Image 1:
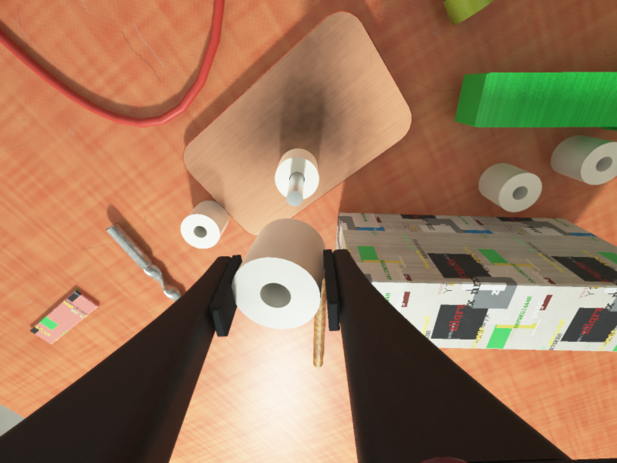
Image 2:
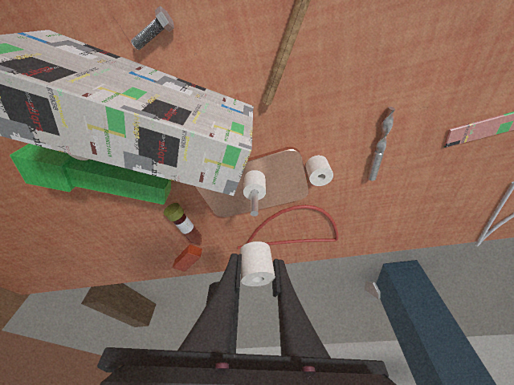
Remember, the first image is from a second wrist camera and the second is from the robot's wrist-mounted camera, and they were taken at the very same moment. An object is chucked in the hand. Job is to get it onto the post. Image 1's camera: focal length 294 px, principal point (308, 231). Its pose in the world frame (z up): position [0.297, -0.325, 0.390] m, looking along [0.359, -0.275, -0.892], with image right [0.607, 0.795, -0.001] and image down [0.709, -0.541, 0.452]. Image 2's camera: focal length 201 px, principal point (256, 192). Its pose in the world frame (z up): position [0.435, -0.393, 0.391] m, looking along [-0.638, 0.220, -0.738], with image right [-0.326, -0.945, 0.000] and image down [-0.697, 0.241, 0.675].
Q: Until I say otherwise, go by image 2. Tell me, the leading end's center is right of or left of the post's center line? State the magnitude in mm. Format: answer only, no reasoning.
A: 1 mm right

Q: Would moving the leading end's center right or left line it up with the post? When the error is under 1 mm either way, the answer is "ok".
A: ok

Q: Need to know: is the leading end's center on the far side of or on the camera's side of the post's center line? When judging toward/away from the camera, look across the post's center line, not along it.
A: camera's side

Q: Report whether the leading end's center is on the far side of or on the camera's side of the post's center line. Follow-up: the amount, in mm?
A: 3 mm to the camera's side

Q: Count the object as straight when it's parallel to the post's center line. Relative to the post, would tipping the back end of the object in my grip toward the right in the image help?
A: No

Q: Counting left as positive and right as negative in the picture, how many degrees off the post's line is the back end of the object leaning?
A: -6°

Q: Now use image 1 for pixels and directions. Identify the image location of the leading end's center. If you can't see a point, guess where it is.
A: (290, 250)

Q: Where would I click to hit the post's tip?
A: (294, 198)

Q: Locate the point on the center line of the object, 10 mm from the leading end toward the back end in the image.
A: (283, 271)

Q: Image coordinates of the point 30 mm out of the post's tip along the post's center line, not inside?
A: (290, 236)

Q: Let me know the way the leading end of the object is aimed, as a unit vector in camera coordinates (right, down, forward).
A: [0.11, -0.46, 0.88]

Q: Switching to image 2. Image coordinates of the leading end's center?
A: (254, 249)

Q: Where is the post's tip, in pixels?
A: (254, 213)

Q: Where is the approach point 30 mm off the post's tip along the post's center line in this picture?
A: (253, 247)

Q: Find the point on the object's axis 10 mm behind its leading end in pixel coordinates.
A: (256, 264)

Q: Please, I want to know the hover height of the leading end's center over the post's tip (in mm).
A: 33

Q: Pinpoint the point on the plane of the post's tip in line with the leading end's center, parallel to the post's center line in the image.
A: (255, 211)

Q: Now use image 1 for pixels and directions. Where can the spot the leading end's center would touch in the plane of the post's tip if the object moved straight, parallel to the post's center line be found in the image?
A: (295, 205)
